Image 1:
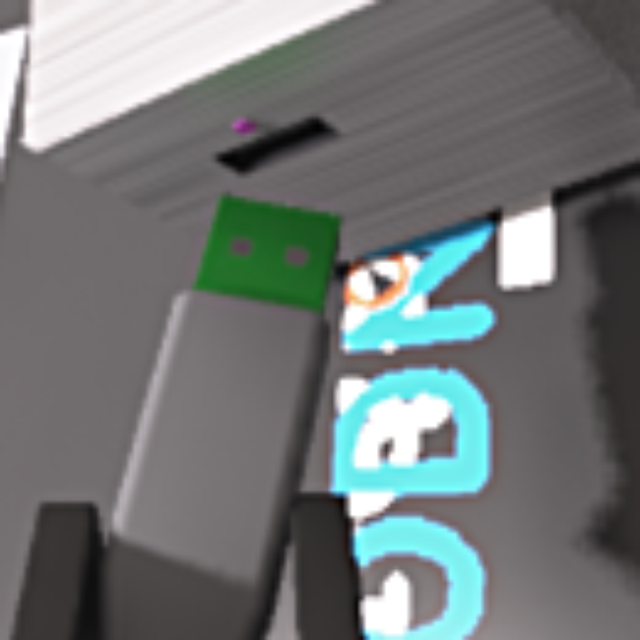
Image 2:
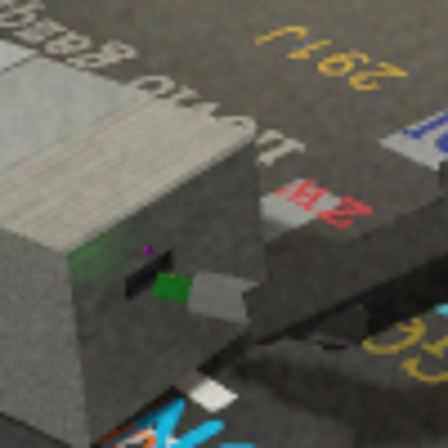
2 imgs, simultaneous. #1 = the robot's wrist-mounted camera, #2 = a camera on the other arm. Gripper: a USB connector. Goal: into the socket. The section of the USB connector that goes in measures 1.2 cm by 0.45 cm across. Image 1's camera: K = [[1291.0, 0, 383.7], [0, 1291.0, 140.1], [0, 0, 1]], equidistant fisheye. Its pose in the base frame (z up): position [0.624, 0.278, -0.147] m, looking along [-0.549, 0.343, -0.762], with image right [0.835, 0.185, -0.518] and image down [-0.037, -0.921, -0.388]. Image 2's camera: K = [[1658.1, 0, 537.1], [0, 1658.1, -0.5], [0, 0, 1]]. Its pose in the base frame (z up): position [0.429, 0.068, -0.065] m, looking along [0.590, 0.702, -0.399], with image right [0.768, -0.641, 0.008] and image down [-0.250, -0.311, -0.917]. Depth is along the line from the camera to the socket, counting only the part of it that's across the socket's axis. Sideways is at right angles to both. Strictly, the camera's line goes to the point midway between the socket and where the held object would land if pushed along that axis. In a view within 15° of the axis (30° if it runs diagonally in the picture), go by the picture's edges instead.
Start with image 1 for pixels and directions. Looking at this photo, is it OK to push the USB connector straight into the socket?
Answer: No. Tilt the USB connector's tail end 15° right and 8° farther from the camera, pivoting on its tip. Twist it 34° counterclockwise, as seen from its tail end. Then push it straight in.
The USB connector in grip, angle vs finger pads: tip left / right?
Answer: Right
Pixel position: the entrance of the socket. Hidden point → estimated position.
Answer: [277, 147]
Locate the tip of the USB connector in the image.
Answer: [281, 216]
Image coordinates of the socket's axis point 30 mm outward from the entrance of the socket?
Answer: [294, 436]
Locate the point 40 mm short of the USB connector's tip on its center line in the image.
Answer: [184, 608]
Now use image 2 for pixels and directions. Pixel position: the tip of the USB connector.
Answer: [179, 288]
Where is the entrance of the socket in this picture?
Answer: [150, 275]
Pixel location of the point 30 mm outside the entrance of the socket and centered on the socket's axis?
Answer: [272, 324]
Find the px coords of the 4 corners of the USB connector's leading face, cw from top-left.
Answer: [157, 271], [207, 280], [202, 304], [151, 295]
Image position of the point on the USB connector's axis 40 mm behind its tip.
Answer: [320, 320]
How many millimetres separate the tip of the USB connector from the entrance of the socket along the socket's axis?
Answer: 7.6 mm
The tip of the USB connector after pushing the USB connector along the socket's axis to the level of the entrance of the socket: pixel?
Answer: [149, 276]
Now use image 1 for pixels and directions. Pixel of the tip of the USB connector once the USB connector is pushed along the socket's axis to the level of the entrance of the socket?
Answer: [277, 147]
